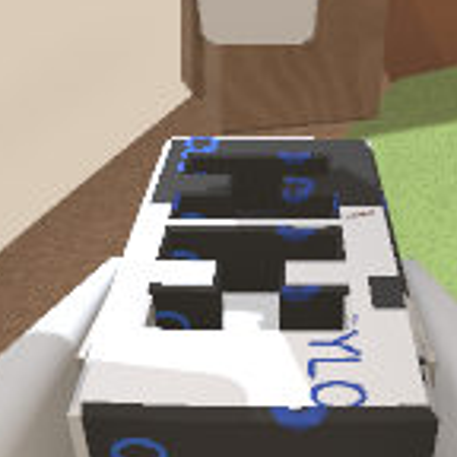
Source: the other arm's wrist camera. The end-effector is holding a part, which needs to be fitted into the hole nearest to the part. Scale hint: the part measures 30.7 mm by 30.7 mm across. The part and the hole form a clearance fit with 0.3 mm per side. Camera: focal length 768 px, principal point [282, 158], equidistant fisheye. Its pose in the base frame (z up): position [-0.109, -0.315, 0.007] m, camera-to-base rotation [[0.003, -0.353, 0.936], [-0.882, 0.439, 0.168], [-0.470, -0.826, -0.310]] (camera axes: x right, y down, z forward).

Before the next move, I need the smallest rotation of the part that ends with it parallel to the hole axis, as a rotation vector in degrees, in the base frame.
[-2, 0, 0]
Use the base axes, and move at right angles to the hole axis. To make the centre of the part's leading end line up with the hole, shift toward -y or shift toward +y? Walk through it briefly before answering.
Move to the right ≈ -3.7 mm, along [0.03, -0.88, -0.47]
Move away from the viewer ≈ 2.0 mm, along [1.00, 0.00, 0.05]
y: -3.7 × -0.88 + 2.0 × 0.0 = 3.3 mm
=> +y
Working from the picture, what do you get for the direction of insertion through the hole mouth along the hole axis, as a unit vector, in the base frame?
[0.05, 0.47, -0.88]
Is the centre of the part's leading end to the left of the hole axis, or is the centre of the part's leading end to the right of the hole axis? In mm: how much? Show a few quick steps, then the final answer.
Leading end at [274, 102], hole at [257, 182]
Gap along the axis ≈ 18.5 mm
Pushed straight in, it lands at [274, 186]
Its miss has a component of 17.6 px to the right
Scale that way ≈ 4.81 px/mm
Offset = 17.6 / 4.81 = 3.7 mm
=> right, 3.7 mm
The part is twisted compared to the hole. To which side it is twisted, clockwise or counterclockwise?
Counterclockwise
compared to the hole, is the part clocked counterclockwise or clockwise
counterclockwise
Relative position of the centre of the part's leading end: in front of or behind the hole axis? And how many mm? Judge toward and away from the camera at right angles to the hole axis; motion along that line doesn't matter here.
in front, 2.0 mm
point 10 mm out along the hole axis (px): [256, 138]
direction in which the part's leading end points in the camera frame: [-0.03, 0.92, 0.40]
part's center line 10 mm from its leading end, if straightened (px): [273, 53]
